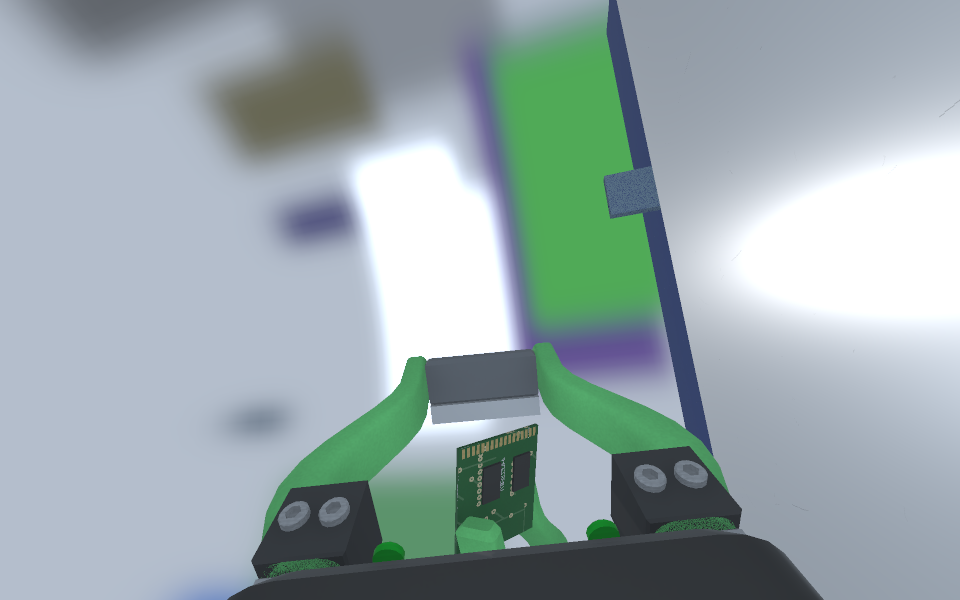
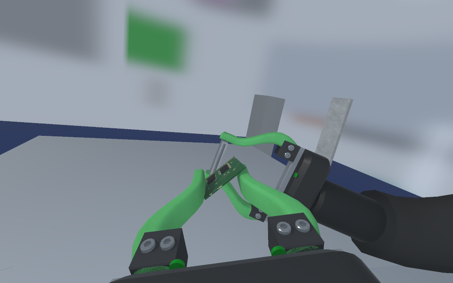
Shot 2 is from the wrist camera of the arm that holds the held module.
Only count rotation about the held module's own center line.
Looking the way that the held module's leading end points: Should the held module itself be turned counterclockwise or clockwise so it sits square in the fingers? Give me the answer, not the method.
Clockwise

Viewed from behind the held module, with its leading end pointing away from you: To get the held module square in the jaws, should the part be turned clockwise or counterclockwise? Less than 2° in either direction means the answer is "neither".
Clockwise

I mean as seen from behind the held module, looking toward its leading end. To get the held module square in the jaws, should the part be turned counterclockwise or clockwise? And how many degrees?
31° clockwise
